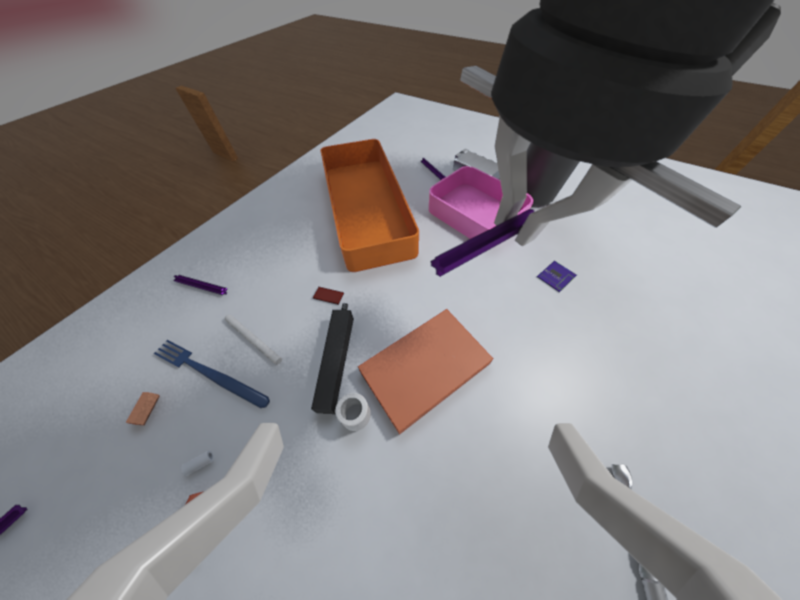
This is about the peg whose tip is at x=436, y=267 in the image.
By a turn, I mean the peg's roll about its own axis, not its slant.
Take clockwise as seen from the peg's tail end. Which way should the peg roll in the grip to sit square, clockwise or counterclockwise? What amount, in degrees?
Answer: Counterclockwise, 23°
